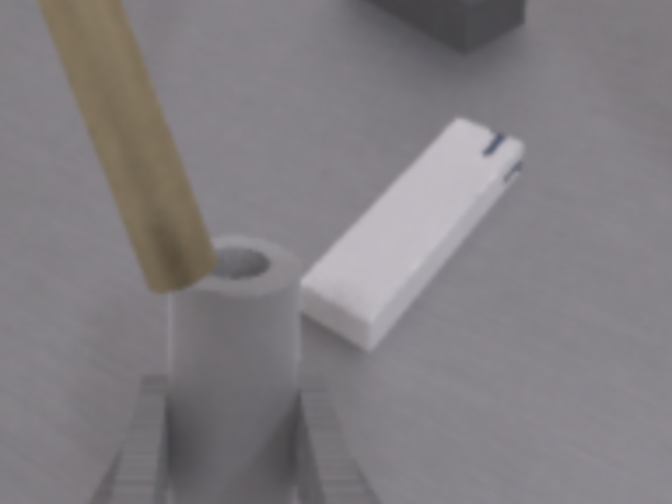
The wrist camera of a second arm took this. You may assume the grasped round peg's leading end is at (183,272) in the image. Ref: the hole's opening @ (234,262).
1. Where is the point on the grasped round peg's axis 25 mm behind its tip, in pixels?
(104,66)

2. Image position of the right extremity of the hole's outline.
(270,262)

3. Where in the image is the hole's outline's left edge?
(198,262)

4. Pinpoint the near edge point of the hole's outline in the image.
(235,279)

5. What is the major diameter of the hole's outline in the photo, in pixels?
72 px

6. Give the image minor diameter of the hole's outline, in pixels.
32 px

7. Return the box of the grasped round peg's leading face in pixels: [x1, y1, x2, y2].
[147, 252, 218, 293]

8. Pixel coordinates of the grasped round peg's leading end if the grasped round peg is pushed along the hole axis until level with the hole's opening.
(182,309)

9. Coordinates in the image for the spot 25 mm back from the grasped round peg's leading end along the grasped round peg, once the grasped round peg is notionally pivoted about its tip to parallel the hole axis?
(184,53)

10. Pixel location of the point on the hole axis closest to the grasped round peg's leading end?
(235,229)

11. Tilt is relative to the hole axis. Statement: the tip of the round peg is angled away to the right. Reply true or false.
true

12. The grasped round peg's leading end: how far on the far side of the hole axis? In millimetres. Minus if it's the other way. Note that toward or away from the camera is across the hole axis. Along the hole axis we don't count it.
-11.8
